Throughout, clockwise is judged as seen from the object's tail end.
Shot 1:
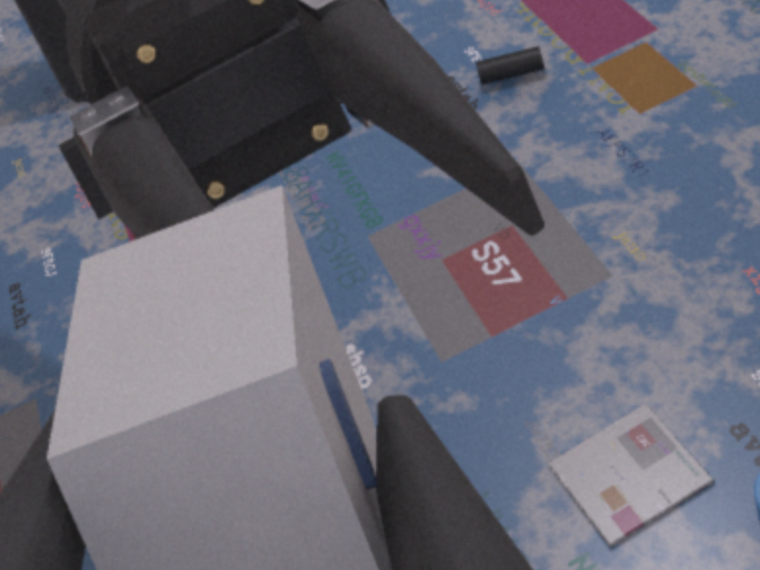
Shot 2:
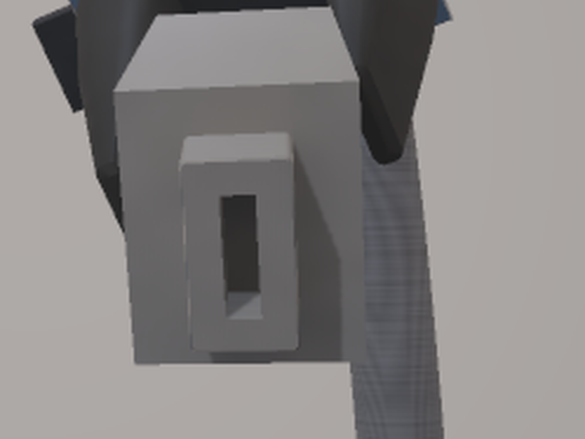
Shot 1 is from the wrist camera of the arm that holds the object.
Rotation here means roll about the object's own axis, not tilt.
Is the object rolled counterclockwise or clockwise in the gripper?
Counterclockwise
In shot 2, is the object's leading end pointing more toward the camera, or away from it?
Toward
